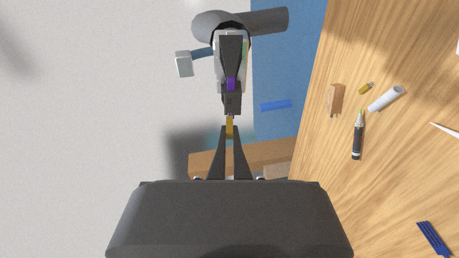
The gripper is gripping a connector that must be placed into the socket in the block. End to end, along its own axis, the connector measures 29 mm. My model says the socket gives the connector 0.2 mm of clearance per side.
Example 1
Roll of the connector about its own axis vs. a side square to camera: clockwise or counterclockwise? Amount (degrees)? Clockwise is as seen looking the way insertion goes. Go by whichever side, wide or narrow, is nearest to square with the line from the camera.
Can't tell exactly from this view: probably between 17° clockwise and 33° counterclockwise. A closer look or another angle would help.
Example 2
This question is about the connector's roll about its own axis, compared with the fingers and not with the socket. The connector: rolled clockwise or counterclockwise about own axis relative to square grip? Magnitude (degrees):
Can't tell exactly from this view: somewhere between 21° clockwise and 28° counterclockwise. I'd look again from closer, or from another side.
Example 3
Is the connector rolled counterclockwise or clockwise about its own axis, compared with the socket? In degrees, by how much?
Unclear from this view: probably between 40° clockwise and 9° counterclockwise. A closer look or another angle would help.
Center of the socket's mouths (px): (229, 101)
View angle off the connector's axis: 36°
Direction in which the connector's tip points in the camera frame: [0.00, -0.65, 0.76]
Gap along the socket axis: 23.9 mm
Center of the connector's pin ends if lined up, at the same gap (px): (229, 115)
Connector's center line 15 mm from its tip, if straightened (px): (229, 125)
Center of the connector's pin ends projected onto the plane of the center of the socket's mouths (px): (229, 101)
